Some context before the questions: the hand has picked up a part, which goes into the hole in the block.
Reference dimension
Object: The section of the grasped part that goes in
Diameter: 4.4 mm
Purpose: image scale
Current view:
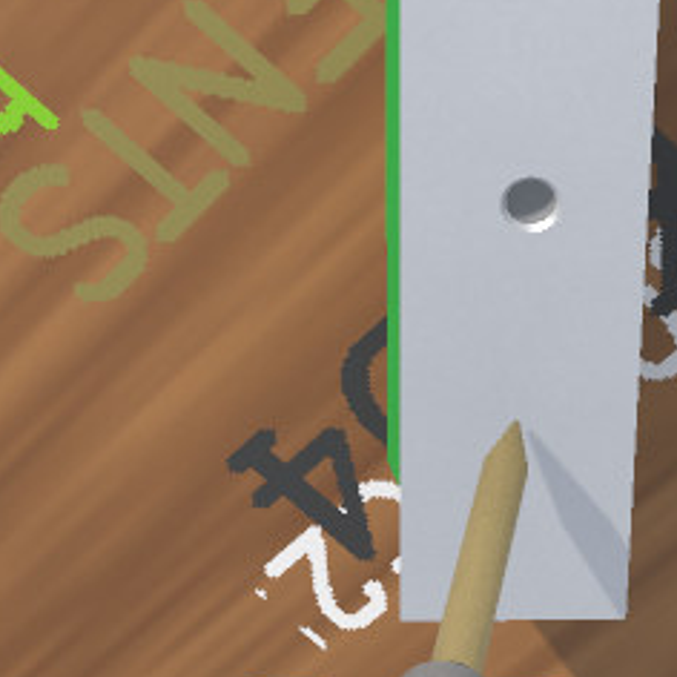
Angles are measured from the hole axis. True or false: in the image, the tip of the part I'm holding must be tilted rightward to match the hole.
False
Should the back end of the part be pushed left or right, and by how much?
Right, 11°
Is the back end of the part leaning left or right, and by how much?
Left, 11°
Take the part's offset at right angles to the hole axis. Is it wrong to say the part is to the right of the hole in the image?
Yes
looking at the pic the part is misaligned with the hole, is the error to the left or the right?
to the left
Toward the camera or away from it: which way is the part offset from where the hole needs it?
Away
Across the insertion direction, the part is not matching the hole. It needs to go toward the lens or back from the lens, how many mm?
Toward the lens, 23.3 mm.
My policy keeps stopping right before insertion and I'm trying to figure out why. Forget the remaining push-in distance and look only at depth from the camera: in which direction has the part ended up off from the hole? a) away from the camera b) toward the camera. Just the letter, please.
a
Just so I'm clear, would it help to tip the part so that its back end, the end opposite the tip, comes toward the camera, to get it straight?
Yes
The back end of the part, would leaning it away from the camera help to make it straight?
No
